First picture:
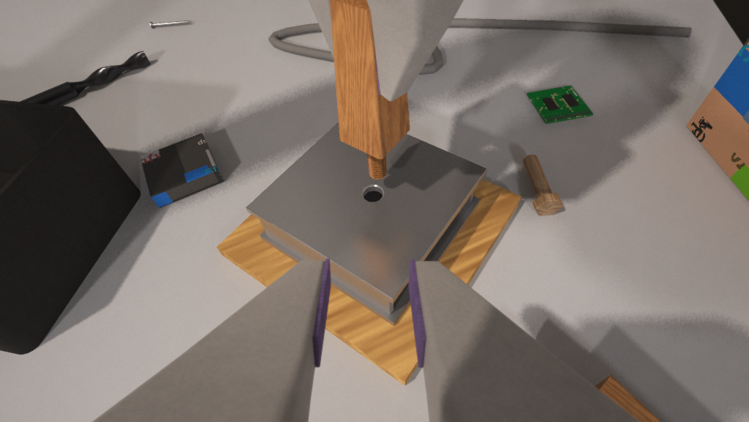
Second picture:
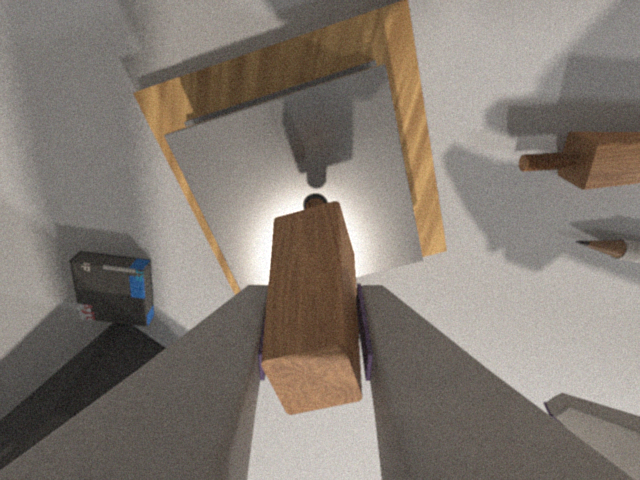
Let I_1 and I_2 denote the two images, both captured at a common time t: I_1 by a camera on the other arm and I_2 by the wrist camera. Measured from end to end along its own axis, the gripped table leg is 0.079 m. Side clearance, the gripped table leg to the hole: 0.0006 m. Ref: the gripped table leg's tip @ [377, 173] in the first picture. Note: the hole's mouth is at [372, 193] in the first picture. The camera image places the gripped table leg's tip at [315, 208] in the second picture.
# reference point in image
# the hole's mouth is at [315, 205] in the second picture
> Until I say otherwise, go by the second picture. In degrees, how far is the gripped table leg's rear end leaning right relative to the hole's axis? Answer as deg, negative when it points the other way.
0
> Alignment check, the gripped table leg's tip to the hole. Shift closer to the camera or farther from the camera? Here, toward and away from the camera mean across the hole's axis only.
Farther
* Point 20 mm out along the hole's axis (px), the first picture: [370, 163]
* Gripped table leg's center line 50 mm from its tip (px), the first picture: [370, 78]
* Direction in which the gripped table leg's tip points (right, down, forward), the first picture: [0.06, 0.60, 0.80]
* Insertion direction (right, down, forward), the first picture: [0.06, 0.60, 0.80]
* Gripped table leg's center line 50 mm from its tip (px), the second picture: [314, 287]
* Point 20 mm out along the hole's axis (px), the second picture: [315, 227]
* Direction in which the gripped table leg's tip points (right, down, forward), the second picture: [-0.01, -0.48, 0.88]
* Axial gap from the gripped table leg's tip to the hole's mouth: 11 mm
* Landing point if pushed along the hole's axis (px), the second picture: [315, 196]
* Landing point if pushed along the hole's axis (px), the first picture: [379, 189]
